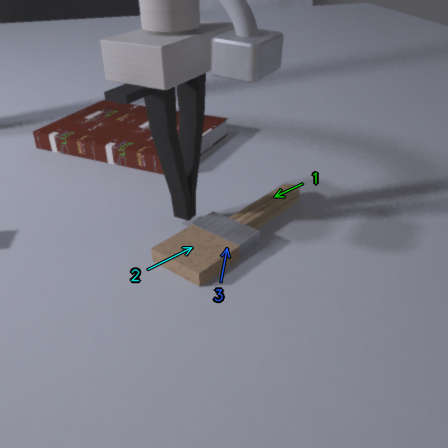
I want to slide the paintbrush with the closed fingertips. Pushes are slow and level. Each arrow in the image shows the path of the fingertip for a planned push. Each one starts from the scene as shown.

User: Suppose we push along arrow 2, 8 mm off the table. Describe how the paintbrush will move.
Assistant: It slides along with almost no turn.

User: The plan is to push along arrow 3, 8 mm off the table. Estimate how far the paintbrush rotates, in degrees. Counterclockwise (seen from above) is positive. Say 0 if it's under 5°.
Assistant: -10
